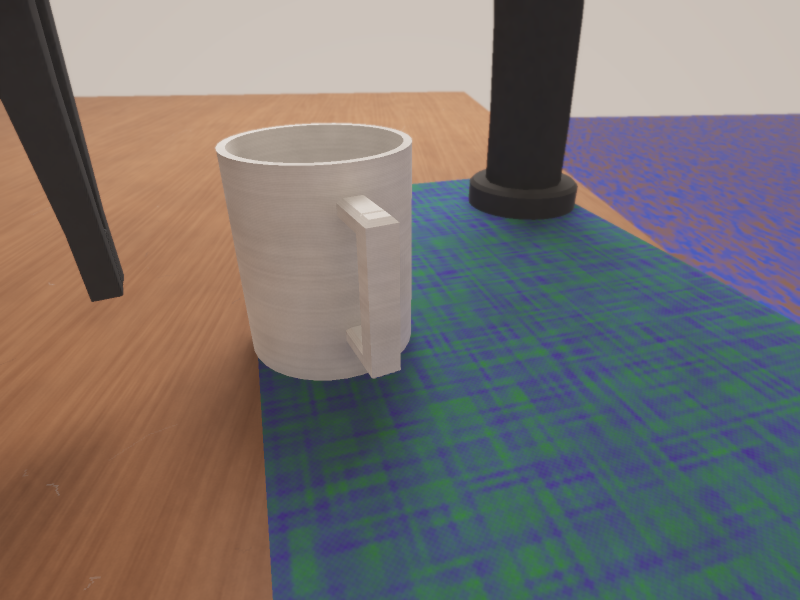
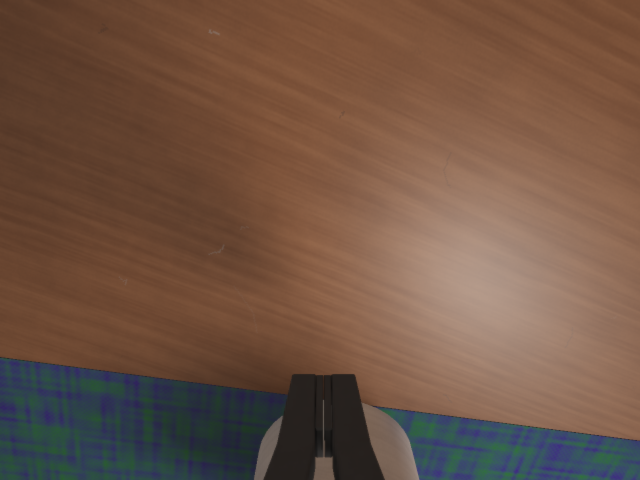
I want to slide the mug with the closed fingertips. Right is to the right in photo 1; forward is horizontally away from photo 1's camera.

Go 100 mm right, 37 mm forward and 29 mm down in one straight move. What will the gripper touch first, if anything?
The mug
